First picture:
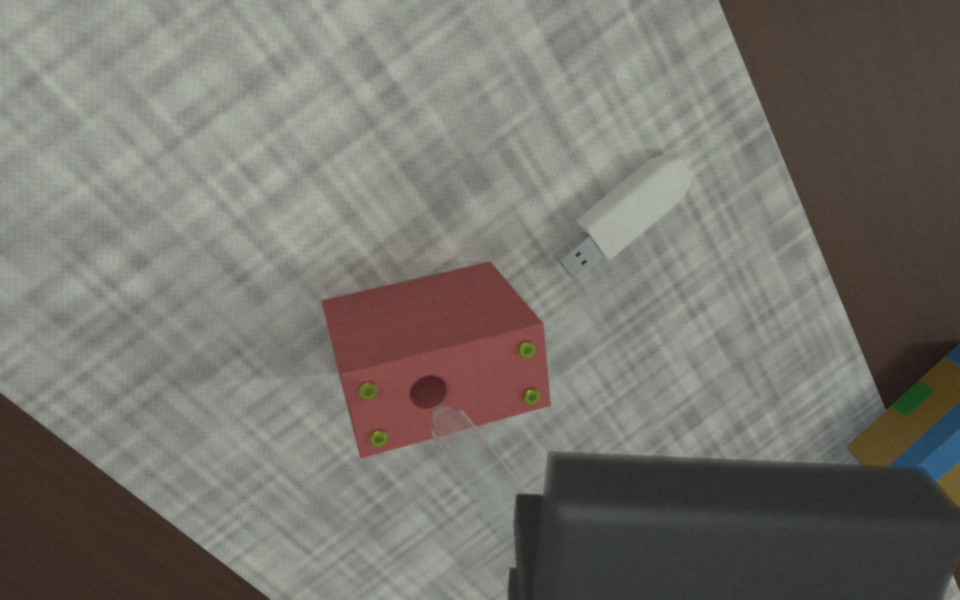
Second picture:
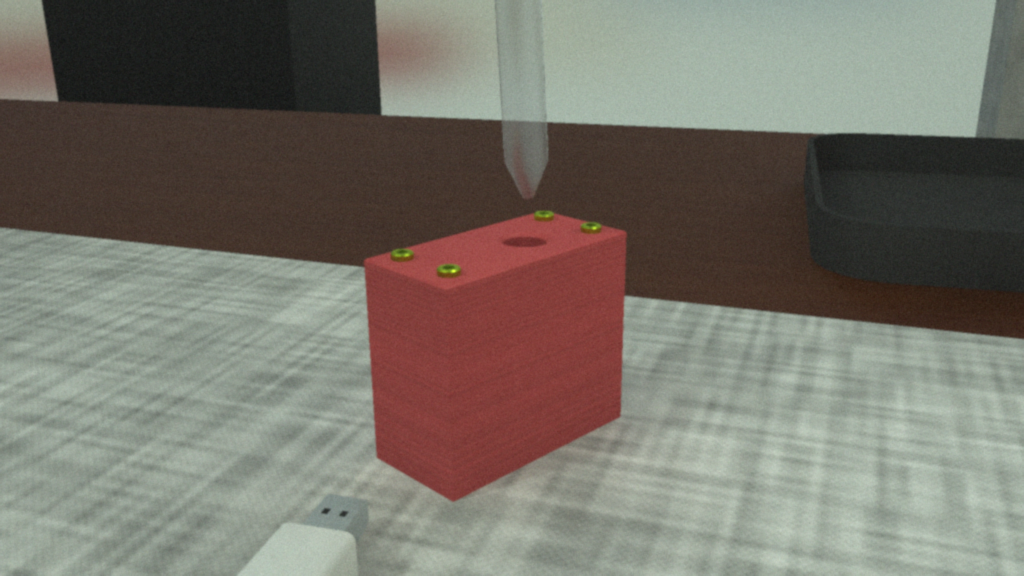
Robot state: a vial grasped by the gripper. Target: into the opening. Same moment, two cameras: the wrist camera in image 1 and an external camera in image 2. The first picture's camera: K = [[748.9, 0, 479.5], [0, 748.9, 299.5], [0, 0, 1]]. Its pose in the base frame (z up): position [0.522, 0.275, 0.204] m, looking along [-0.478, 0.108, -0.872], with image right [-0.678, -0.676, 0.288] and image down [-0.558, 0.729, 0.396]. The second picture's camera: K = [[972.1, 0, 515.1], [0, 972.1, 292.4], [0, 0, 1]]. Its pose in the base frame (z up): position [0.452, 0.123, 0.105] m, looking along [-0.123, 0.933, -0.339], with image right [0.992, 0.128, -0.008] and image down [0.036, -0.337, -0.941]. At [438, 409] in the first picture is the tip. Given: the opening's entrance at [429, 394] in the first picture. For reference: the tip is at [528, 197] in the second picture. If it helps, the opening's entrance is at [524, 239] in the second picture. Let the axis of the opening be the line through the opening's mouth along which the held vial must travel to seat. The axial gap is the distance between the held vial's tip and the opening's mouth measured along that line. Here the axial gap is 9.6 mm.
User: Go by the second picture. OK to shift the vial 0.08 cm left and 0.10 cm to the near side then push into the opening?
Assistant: Not yet. That move goes the wrong way. Swing the vial's rear end 3 deg right and 6 deg to the far side, pivoting on its tip. Move the vial 0.08 cm left and 0.10 cm to the far side. Then push it straight in.
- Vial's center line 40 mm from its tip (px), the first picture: [507, 504]
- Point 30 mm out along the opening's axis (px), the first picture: [460, 464]
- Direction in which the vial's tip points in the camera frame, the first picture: [-0.38, -0.33, 0.86]
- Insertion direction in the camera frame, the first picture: [-0.29, -0.40, 0.87]
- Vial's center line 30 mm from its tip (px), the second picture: [520, 52]
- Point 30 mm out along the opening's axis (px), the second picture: [523, 97]
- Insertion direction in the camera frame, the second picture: [0.01, 0.94, 0.34]
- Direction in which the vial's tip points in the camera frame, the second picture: [0.05, 0.90, 0.44]
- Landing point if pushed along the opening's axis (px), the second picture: [528, 240]
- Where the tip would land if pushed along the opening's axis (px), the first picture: [428, 389]
